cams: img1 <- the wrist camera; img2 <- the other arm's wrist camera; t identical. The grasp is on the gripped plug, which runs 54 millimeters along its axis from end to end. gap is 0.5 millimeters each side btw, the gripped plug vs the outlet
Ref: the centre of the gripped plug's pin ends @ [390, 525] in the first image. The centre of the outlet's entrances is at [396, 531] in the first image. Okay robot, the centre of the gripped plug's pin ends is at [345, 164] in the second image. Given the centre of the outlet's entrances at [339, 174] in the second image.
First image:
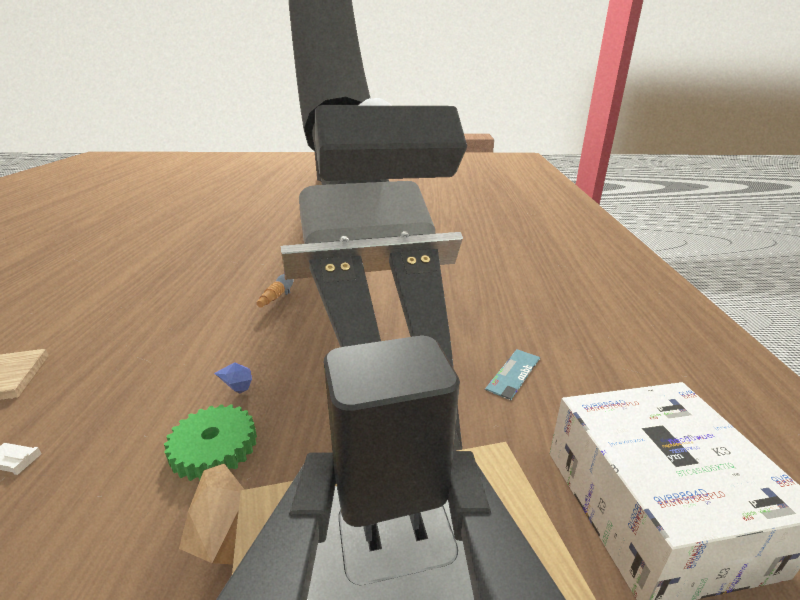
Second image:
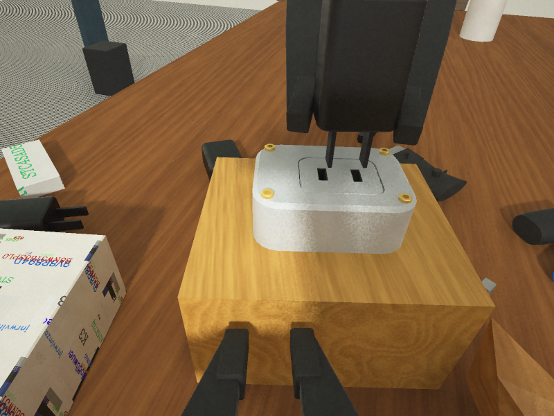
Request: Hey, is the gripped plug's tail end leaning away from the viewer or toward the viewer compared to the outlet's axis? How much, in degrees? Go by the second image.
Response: 1.4° away

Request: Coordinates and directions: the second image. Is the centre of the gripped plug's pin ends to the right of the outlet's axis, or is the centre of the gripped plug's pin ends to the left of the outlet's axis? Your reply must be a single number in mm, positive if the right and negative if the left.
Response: 1.5

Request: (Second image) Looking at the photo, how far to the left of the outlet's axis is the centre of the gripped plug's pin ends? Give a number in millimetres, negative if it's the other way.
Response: -1.5

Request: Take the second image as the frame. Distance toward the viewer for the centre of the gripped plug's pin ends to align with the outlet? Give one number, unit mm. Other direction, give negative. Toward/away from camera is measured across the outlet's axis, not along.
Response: 1.1

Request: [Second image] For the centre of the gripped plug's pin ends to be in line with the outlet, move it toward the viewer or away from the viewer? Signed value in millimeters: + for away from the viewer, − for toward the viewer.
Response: -1.1

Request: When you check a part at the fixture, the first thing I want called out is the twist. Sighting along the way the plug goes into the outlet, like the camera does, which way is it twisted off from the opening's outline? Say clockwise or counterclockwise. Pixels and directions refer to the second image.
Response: counterclockwise

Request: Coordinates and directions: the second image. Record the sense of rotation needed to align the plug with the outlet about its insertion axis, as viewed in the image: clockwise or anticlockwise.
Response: clockwise

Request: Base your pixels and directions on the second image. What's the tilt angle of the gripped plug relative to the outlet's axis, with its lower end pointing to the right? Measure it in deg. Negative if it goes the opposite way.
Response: 0.9

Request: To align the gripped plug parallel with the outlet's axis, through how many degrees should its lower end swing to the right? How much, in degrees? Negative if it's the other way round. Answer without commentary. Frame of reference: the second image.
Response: -0.9

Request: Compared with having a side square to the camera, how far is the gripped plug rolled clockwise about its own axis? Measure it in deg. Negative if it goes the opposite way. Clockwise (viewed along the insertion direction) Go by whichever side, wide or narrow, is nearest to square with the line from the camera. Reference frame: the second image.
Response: -15.0

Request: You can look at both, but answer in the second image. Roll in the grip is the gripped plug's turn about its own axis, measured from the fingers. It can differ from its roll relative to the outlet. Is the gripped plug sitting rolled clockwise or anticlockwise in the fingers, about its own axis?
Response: Anticlockwise
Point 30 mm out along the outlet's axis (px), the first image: [394, 453]
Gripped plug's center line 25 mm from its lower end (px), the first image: [390, 461]
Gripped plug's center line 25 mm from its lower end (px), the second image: [356, 96]
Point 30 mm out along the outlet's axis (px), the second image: [352, 96]
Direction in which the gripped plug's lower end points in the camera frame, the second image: [-0.02, 0.80, 0.60]
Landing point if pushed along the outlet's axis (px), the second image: [343, 173]
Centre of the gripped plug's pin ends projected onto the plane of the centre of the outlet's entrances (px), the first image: [390, 535]
